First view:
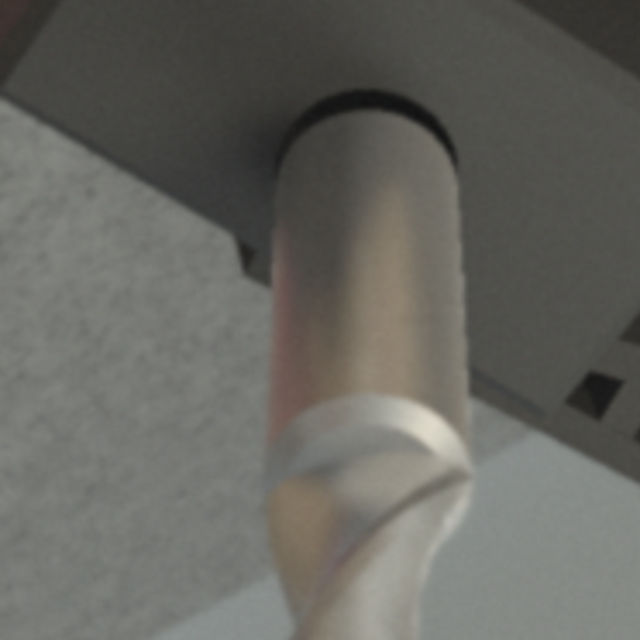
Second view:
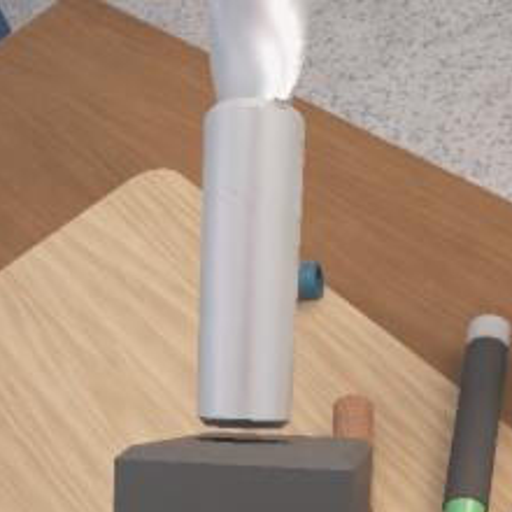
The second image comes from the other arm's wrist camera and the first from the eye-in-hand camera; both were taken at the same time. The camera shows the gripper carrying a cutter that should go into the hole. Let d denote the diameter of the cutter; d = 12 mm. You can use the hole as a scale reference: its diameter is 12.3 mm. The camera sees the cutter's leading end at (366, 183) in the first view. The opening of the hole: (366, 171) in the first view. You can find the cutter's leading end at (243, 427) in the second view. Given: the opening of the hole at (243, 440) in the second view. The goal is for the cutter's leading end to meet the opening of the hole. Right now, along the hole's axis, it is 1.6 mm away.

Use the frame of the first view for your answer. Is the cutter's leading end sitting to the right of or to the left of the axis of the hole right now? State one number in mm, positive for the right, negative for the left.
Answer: 0
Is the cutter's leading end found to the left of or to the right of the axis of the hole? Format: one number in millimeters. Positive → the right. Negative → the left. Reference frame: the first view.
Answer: 0
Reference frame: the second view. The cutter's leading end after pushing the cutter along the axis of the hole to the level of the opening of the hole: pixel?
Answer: (243, 440)
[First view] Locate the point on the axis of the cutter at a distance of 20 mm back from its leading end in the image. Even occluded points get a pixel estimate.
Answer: (367, 337)
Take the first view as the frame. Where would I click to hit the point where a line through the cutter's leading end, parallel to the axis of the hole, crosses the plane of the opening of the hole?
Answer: (366, 171)
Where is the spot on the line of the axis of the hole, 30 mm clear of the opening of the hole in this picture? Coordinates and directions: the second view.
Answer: (252, 189)
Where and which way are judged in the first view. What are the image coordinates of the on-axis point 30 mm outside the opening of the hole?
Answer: (367, 409)
